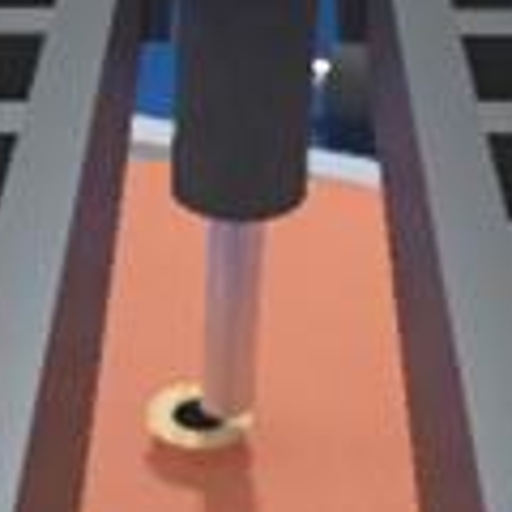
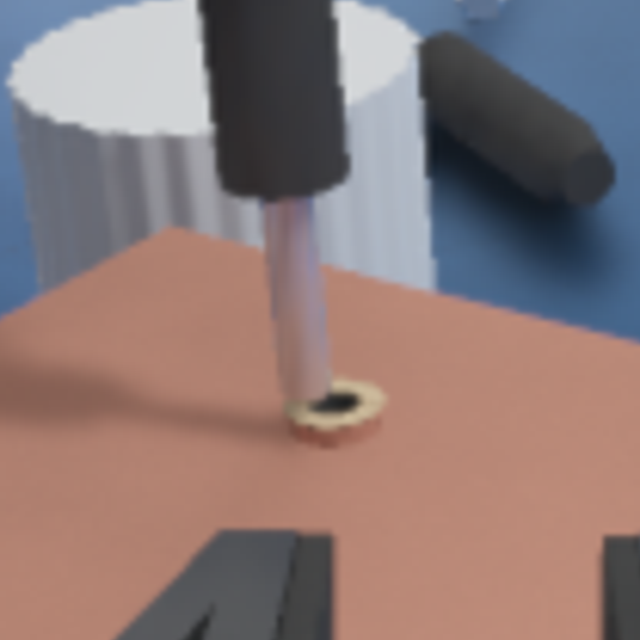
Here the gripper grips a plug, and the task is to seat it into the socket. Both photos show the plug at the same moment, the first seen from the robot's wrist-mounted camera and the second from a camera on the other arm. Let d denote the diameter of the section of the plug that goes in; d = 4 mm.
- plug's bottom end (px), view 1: (227, 408)
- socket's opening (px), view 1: (199, 415)
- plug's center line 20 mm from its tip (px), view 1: (239, 162)
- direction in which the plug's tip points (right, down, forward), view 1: [-0.06, 0.96, 0.29]
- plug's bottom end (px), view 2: (306, 395)
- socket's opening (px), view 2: (334, 403)
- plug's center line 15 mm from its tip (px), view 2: (288, 213)
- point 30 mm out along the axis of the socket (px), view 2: (297, 28)
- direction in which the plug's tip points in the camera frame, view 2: [0.04, 0.86, 0.51]
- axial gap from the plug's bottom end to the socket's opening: 1.4 mm
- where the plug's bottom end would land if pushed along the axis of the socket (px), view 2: (308, 412)
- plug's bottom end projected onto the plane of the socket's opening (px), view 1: (226, 425)
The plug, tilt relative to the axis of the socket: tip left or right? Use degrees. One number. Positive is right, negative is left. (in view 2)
0
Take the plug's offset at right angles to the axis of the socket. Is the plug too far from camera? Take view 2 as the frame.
No
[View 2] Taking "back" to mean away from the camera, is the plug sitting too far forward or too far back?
too far forward
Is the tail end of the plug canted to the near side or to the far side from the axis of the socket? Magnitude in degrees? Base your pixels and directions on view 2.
0°
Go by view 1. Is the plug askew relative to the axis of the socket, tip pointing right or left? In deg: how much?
0°
